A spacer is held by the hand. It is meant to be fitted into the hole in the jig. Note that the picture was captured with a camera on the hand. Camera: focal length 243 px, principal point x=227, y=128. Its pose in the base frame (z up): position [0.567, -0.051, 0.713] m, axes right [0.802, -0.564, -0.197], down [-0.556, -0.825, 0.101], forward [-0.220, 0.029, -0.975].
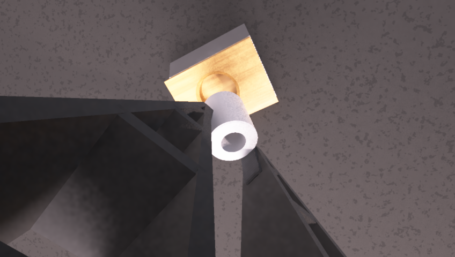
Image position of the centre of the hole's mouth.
x=217, y=93

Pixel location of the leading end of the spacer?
x=223, y=110

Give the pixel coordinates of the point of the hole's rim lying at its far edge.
x=212, y=110

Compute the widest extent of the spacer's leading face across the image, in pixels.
42

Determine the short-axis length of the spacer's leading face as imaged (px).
35

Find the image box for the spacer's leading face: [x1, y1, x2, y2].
[202, 91, 243, 127]

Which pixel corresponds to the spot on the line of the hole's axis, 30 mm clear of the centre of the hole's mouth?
x=212, y=108

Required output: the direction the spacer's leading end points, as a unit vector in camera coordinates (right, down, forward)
[-0.17, -0.57, 0.80]

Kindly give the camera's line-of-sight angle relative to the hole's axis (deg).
16

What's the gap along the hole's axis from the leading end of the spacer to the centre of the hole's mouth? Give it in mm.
20 mm

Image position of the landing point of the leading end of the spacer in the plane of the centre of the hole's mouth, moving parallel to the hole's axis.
x=225, y=99

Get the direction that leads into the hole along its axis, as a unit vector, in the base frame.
[0.06, 0.32, -0.95]

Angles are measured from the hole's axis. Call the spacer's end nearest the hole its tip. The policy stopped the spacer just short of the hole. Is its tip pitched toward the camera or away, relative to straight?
Its tip is pitched toward the camera.

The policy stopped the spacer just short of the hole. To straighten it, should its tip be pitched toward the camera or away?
Its tip should be pitched away from the camera.

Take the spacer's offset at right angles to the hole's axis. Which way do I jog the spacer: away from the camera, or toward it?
toward

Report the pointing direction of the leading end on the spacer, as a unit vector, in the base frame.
[0.00, 0.59, -0.80]
